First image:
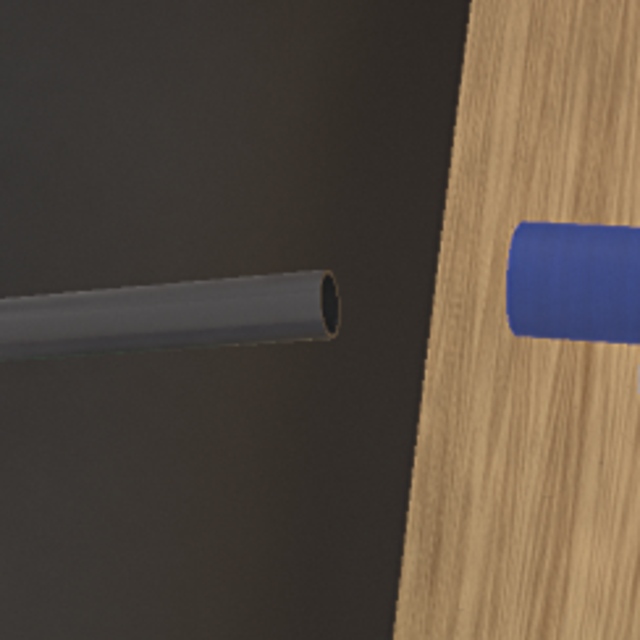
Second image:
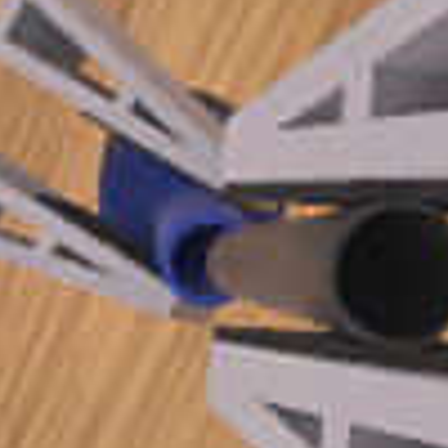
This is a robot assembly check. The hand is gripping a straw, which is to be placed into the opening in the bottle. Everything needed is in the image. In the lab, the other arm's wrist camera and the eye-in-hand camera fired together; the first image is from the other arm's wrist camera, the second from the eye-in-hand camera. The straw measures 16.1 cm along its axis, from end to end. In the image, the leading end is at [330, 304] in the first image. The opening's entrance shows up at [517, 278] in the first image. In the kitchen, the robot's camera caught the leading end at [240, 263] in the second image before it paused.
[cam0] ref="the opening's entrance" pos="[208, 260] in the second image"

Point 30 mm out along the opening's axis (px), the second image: [217, 294]
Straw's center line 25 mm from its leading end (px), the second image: [252, 264]
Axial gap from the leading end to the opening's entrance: 27 mm
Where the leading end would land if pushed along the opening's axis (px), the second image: [230, 236]
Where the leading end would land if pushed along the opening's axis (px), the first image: [516, 316]
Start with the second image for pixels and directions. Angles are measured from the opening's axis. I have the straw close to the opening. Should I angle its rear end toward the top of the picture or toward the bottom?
Bottom
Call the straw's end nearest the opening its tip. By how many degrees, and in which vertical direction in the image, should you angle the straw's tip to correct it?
9° up
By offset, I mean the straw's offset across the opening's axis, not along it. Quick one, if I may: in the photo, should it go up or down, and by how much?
Down, 4 mm
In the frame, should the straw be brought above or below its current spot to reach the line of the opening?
Below
